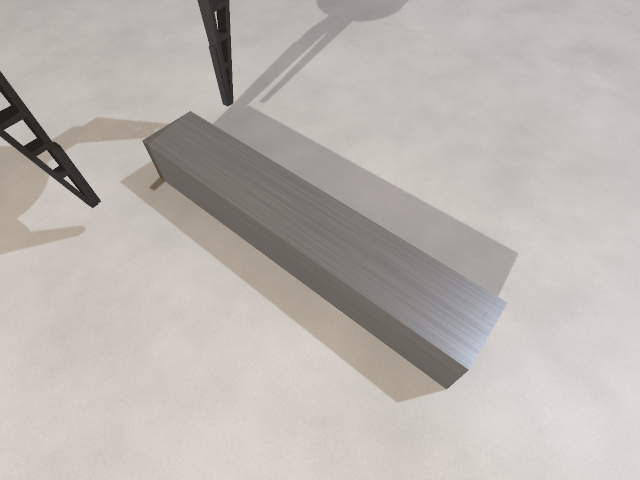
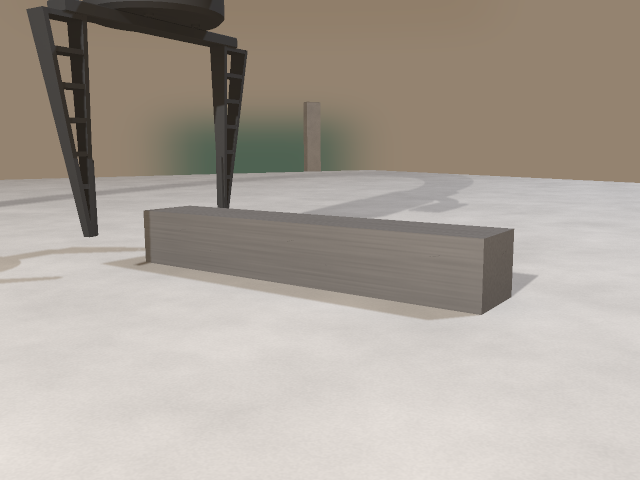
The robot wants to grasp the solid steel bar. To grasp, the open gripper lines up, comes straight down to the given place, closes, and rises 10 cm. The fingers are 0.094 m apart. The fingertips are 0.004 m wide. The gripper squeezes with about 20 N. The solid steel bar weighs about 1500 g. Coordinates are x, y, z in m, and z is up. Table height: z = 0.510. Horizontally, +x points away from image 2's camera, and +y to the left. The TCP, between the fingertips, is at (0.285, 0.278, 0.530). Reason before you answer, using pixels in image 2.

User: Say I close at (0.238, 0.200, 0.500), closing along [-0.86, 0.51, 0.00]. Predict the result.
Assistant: Open fingertips: (241, 320) and (346, 279)
Their height above the table: -0.010 m
Way in: a finger hits the table at (243, 297).
Answer: A finger hits the table on the way in.
